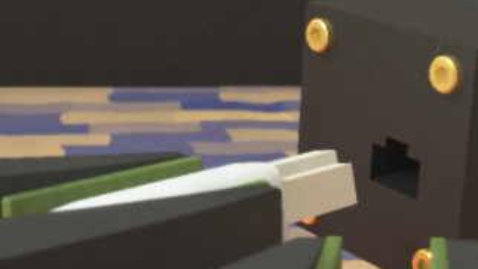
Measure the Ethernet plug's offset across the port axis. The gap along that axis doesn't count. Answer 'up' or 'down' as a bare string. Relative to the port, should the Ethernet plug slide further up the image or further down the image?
down
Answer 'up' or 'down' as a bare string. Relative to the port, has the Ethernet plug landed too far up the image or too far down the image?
up
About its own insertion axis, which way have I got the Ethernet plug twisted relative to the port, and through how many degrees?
Counterclockwise, through 18 degrees.
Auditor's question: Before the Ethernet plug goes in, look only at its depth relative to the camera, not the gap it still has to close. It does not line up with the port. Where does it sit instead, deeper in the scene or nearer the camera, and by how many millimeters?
Nearer the camera, 3.8 mm
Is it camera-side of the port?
Yes.
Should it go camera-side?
No.
